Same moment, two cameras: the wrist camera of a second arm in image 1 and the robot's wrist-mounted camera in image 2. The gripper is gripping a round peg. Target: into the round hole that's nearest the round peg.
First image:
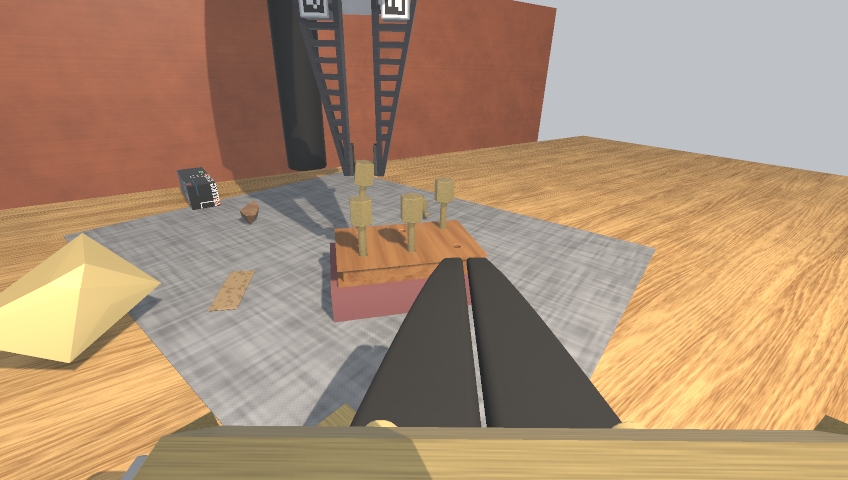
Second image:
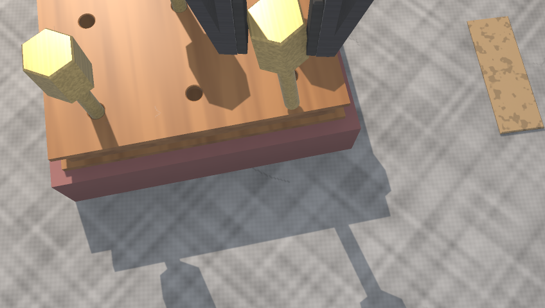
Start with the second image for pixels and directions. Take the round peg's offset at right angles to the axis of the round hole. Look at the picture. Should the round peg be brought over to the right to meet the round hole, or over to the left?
left
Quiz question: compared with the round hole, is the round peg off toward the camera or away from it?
Toward it
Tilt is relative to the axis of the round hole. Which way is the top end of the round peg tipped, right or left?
It's tipped left.
